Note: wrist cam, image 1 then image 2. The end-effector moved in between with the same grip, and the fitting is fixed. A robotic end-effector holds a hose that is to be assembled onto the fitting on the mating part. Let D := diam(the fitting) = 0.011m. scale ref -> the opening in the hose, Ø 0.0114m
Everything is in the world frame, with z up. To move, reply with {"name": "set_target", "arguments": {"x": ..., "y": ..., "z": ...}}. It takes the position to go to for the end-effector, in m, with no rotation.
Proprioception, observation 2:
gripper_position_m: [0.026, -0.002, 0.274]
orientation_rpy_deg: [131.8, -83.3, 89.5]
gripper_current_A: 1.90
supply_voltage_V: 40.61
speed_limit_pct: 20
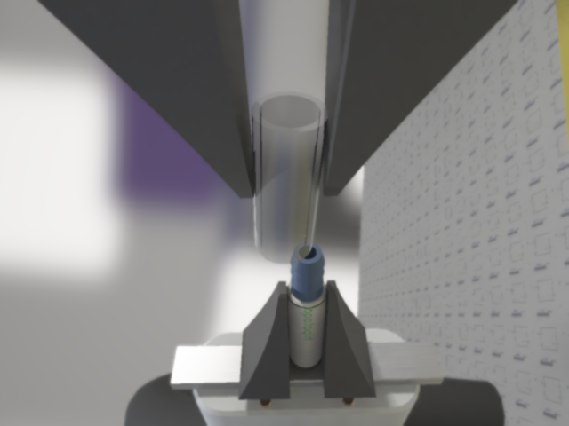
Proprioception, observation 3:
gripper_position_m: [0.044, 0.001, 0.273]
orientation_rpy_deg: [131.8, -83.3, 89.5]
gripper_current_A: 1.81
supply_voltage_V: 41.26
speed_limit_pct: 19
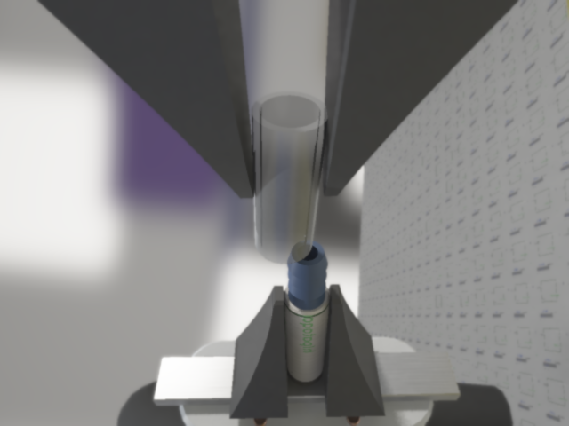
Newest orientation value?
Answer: [131.8, -83.3, 89.5]
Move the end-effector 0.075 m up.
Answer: {"name": "set_target", "arguments": {"x": 0.044, "y": 0.001, "z": 0.348}}
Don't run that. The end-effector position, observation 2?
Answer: [0.026, -0.002, 0.274]
